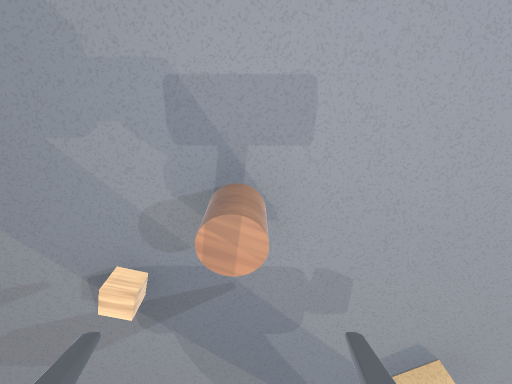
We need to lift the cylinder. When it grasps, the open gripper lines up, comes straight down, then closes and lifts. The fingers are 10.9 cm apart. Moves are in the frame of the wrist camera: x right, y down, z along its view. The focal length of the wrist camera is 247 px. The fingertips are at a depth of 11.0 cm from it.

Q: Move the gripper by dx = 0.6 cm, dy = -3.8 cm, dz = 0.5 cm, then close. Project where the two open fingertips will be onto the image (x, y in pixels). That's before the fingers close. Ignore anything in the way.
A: (120, 246) and (353, 247)

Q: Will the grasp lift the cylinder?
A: Yes.

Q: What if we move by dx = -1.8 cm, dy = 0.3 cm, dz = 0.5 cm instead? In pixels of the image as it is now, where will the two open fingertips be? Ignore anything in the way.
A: (69, 334) and (303, 335)
